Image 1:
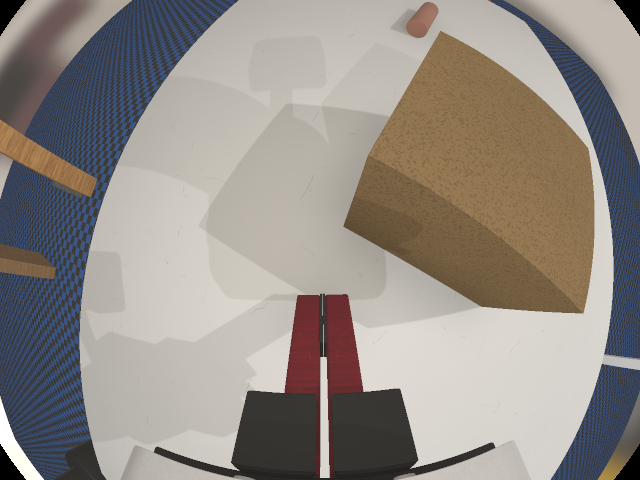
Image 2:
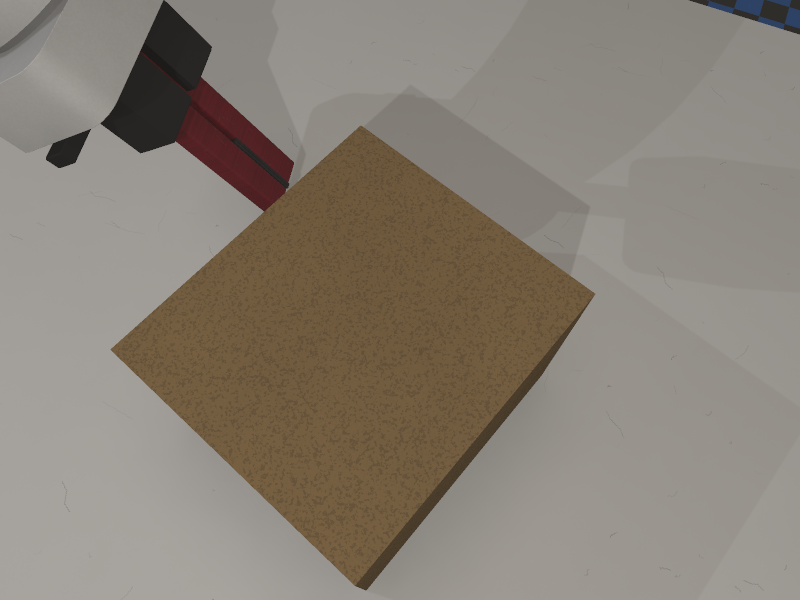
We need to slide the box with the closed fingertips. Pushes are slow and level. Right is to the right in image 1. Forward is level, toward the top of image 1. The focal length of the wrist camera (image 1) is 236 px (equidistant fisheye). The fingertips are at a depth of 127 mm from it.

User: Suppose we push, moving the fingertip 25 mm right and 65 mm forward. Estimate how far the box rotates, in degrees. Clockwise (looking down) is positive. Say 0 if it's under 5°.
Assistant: 19

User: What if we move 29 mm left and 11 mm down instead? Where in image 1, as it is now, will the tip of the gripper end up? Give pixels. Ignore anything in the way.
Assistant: (275, 298)
